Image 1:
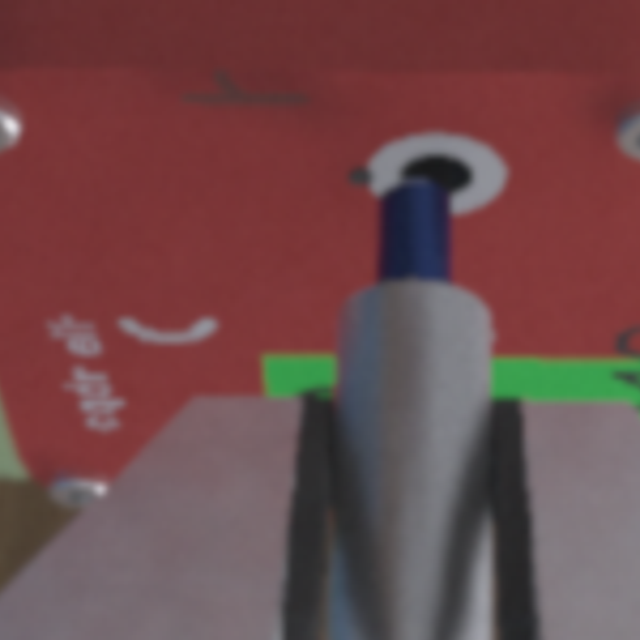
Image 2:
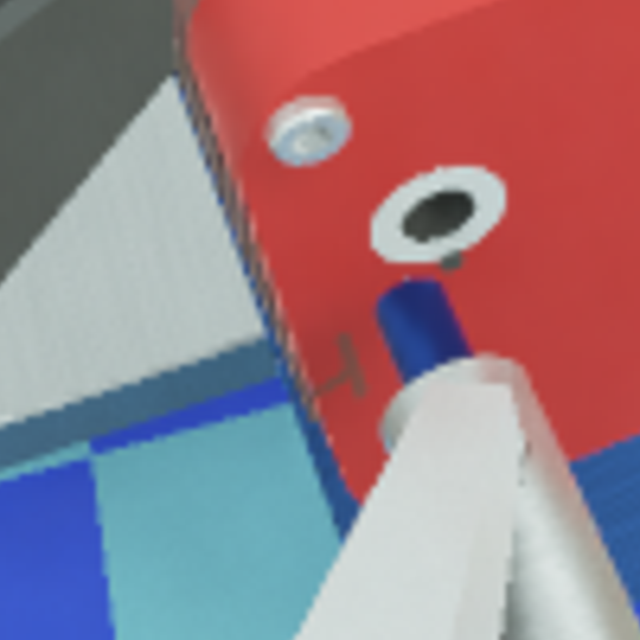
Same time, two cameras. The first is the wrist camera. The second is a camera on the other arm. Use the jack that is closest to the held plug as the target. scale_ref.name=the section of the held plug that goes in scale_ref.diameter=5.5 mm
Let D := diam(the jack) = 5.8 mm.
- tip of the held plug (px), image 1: (415, 193)
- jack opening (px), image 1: (436, 175)
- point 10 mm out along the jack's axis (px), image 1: (435, 287)
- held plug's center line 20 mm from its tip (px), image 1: (411, 432)
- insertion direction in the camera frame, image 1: [0.03, -0.89, 0.45]
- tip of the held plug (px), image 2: (406, 294)
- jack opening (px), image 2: (438, 215)
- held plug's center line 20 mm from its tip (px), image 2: (497, 503)
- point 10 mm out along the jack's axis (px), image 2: (483, 314)
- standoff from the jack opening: 4.6 mm
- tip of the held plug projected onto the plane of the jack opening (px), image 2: (386, 249)
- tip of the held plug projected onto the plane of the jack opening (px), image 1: (416, 141)

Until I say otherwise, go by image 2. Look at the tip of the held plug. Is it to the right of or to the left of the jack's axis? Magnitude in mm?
4.5 mm left

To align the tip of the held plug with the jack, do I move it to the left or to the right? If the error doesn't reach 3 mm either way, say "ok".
right

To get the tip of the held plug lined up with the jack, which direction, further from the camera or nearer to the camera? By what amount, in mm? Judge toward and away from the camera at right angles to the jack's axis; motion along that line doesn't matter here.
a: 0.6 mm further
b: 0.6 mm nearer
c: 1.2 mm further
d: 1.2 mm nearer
d
